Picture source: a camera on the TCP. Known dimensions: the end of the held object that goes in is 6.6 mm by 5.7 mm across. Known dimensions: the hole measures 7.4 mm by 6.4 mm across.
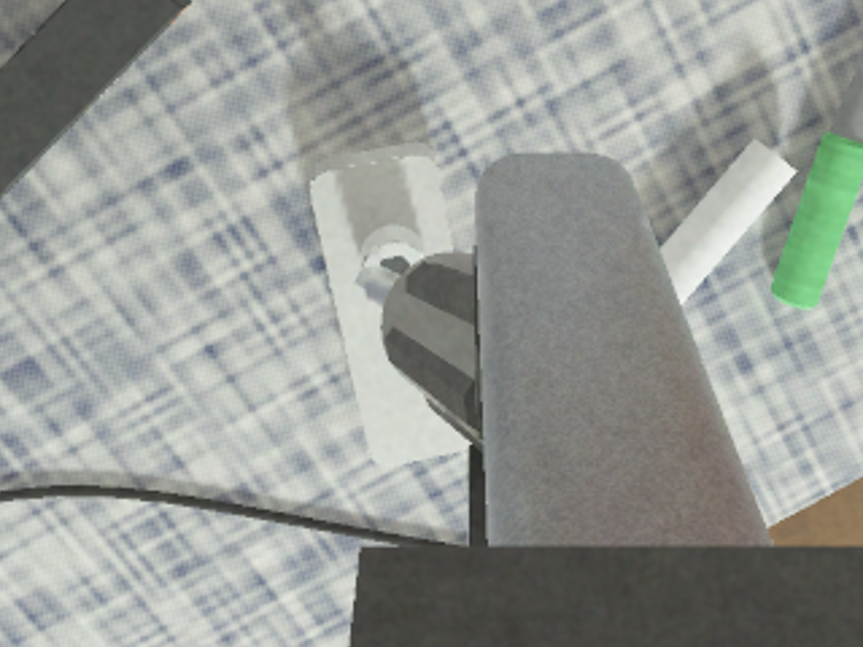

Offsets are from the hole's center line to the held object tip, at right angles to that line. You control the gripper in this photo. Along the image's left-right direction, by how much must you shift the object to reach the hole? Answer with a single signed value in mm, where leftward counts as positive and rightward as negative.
-4.4 mm
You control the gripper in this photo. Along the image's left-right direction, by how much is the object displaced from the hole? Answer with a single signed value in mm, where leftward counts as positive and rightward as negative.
+4.4 mm
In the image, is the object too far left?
Yes
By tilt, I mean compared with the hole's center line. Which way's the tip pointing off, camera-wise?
Away from the camera.
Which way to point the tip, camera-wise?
Toward the camera.
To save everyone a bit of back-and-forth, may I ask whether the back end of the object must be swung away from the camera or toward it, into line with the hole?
Away
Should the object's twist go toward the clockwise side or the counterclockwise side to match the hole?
counterclockwise
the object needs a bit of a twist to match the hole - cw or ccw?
ccw
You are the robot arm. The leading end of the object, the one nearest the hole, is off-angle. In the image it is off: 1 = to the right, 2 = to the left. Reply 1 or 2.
2
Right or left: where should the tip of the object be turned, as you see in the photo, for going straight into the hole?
right
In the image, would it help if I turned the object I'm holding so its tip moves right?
Yes
